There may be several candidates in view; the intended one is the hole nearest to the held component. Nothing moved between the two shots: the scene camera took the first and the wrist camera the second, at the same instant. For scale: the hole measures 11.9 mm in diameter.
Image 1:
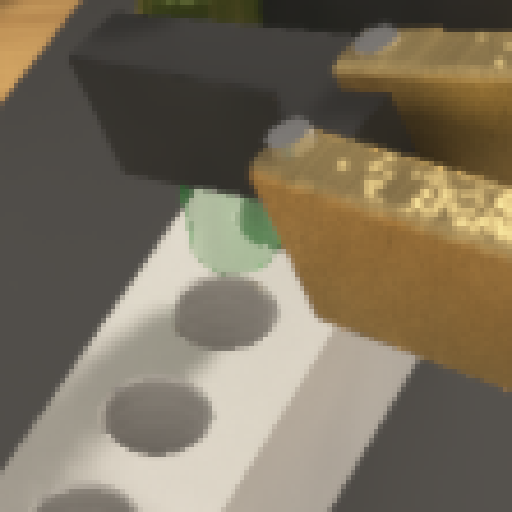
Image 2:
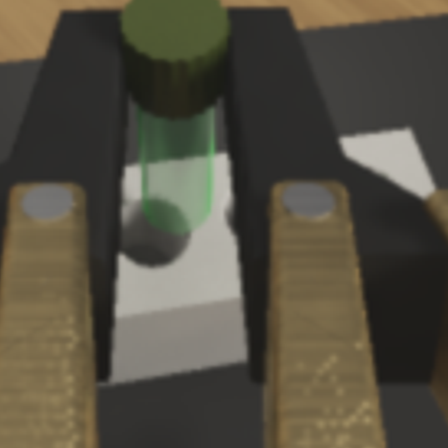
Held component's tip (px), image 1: (237, 245)
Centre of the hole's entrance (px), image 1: (223, 311)
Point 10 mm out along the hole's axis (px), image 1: (224, 249)
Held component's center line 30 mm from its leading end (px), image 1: (206, 53)
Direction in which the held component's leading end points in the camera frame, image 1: [0.05, 0.66, 0.75]
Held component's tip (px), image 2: (177, 205)
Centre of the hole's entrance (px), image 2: (150, 230)
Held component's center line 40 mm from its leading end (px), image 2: (174, 36)
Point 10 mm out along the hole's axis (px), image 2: (155, 201)
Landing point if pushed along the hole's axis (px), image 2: (172, 226)
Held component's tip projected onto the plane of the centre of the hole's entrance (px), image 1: (236, 292)

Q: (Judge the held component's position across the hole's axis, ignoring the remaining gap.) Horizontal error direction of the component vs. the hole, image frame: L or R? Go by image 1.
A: R

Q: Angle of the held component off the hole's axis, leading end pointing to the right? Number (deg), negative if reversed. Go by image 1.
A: +7

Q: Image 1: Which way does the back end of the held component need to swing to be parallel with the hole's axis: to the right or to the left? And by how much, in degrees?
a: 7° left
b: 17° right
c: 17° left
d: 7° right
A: d

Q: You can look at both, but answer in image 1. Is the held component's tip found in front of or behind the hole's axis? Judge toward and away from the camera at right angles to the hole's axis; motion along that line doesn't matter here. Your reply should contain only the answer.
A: Behind

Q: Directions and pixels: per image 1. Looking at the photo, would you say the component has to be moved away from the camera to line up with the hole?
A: No
